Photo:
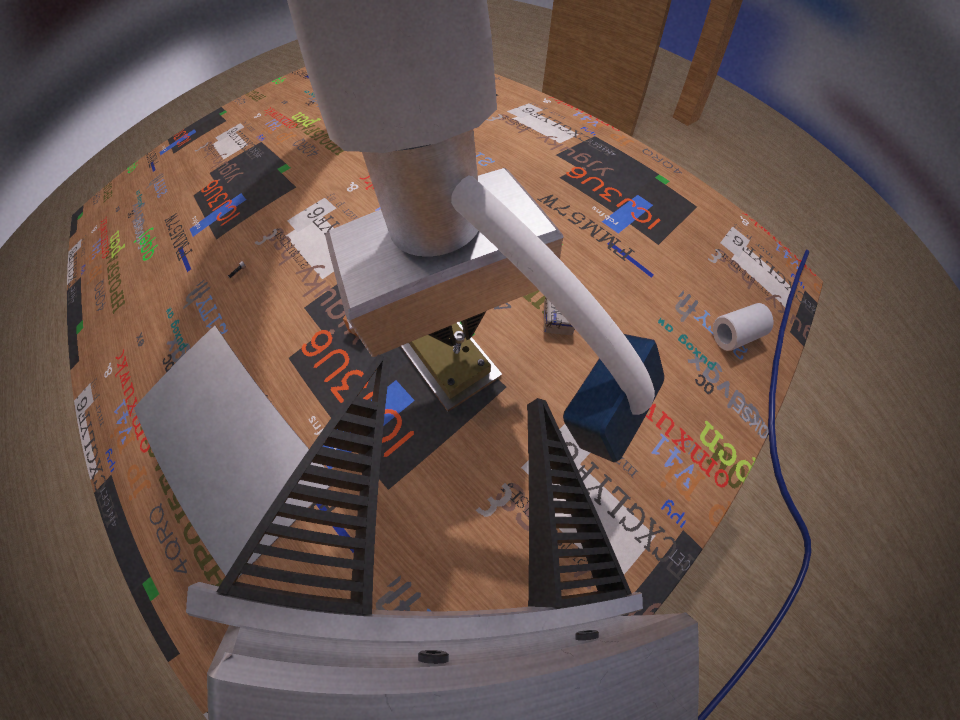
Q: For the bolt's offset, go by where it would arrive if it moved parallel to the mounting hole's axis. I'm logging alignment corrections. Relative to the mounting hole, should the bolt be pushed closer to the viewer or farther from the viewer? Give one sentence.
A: It should be pushed farther from the viewer.
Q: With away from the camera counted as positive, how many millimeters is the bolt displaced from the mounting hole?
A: -2 mm
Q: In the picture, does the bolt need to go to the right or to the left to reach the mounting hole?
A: It needs to go to the right.
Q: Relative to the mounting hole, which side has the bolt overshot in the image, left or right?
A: Left
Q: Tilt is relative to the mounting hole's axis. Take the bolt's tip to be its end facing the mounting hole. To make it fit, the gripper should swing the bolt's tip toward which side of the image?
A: Right
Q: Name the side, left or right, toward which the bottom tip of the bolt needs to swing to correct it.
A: right
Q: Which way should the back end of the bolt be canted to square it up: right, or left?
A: It should be canted left.
